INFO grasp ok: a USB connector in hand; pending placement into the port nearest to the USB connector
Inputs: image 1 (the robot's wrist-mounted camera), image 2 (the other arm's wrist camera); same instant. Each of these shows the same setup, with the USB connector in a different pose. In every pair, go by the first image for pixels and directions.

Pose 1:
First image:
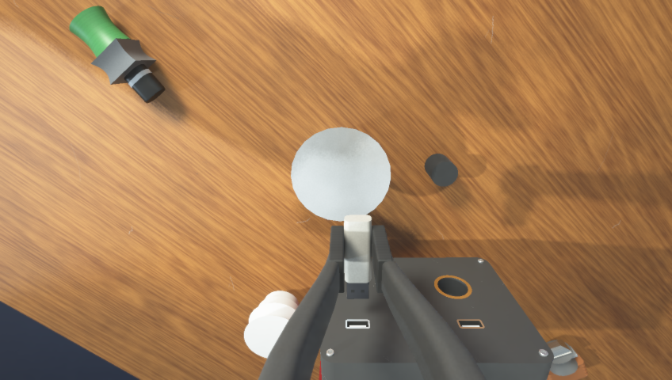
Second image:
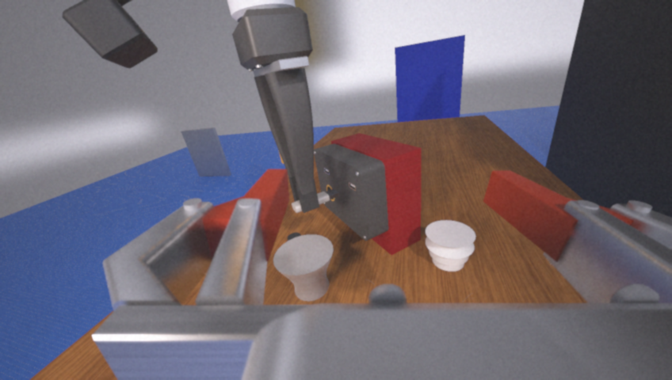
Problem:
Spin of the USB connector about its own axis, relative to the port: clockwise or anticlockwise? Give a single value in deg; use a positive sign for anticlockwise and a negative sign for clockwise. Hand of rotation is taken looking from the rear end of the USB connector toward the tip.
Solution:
0

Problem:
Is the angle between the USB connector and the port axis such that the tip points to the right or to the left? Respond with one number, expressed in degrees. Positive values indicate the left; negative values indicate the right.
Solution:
0

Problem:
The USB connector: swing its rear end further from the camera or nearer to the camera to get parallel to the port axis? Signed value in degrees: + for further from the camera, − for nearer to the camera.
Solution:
0

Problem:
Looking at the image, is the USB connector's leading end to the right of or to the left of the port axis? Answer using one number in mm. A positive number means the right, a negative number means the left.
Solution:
0.0
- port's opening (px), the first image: (357, 324)
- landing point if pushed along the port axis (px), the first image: (357, 324)

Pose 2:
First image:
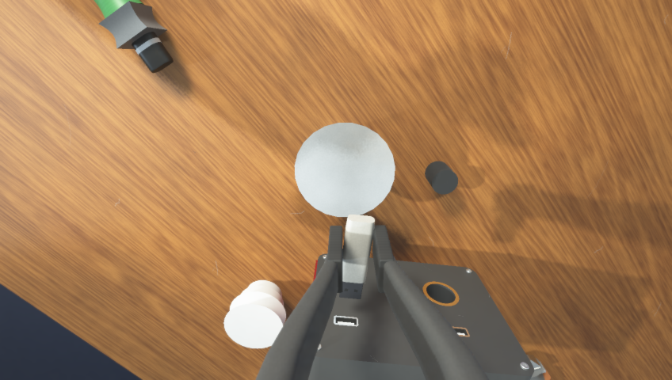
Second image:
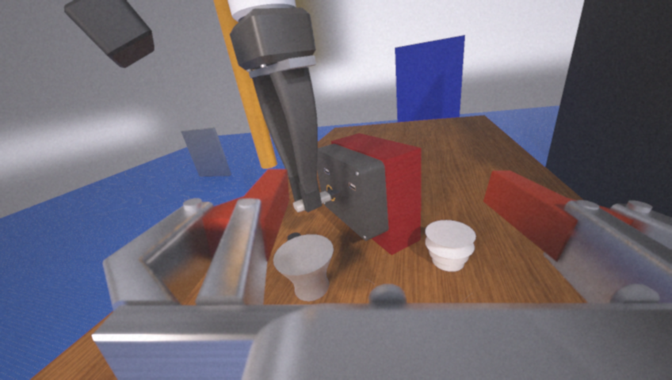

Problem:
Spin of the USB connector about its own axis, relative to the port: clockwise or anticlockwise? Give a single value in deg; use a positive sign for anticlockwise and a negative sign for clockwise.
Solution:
0

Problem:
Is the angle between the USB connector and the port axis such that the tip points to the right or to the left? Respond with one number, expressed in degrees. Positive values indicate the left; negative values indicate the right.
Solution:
0

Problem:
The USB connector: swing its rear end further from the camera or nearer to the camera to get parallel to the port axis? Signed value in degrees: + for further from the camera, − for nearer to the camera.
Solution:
0
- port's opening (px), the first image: (346, 320)
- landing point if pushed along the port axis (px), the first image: (346, 320)

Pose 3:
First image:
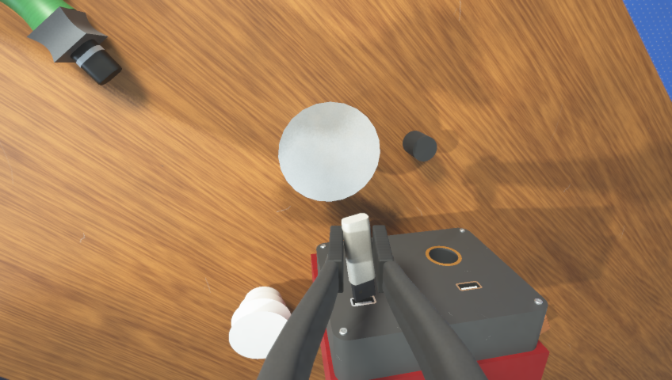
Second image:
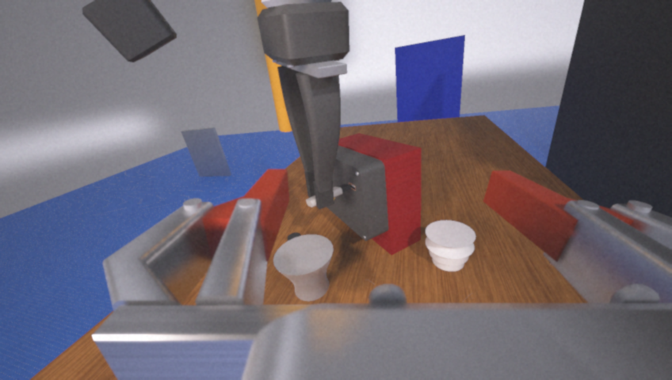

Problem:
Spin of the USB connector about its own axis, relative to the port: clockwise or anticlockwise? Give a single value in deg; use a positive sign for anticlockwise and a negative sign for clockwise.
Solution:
11

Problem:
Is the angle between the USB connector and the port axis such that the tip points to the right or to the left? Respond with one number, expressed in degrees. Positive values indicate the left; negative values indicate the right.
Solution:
-6

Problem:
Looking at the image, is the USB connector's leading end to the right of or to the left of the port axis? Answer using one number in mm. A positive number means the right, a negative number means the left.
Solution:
0.6
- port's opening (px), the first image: (363, 300)
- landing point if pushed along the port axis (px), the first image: (364, 303)
